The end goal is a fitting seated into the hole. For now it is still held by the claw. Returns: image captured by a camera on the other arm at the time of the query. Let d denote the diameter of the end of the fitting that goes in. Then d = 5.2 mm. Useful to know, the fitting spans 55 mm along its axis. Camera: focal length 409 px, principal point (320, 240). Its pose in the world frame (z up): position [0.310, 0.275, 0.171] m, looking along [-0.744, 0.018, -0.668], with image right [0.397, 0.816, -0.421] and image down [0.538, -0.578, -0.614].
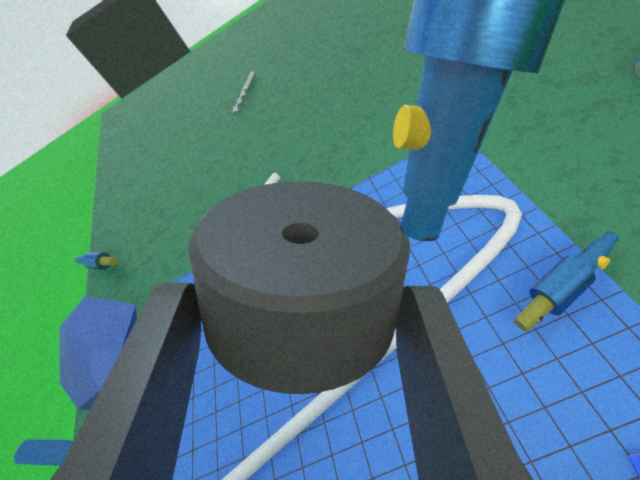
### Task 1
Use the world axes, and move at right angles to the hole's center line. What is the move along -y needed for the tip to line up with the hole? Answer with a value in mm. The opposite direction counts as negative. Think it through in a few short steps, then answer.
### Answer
Move right ≈ -17.0 mm, along [0.50, 0.75, -0.42]
Move to the far side ≈ 7.6 mm, along [-0.86, 0.44, -0.25]
y: -17.0 × 0.75 + 7.6 × 0.44 = -9.4 mm
Final answer: +9.4

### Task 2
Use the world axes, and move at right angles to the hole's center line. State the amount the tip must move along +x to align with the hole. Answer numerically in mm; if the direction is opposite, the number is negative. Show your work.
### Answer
Move right ≈ -17.0 mm, along [0.50, 0.75, -0.42]
Move to the far side ≈ 7.6 mm, along [-0.86, 0.44, -0.25]
x: -17.0 × 0.5 + 7.6 × -0.86 = -15.0 mm
Final answer: -15.0

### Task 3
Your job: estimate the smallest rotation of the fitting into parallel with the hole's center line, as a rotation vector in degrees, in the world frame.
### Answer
[9, 4, -2]

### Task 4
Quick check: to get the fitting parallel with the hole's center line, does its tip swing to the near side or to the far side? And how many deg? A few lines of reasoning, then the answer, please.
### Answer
If it were straight, the fitting would be seen about 58° from end-on
It's seen about 66° from end-on
Its rear end leans 66 - 58 = 8° to the far side, so its tip points to the near side
Final answer: far side, 8°

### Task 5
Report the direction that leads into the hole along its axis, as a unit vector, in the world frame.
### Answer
[0.00, -0.49, -0.87]

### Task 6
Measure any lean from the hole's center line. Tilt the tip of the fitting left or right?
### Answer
Right

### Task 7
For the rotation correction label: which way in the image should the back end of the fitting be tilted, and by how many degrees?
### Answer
Left, 6°

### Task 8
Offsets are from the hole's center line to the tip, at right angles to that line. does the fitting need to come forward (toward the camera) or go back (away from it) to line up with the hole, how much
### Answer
back, 7.6 mm

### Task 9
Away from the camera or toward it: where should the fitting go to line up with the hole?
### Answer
Away from it
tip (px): (419, 232)
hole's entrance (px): (300, 232)
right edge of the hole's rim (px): (318, 234)
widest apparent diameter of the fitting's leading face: 40 px
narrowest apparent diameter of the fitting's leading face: 16 px
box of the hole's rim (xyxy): [281, 222, 319, 243]
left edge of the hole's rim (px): (282, 231)
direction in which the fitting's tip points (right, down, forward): [-0.14, 0.88, 0.46]
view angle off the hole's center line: 56°
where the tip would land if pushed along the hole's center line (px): (410, 273)
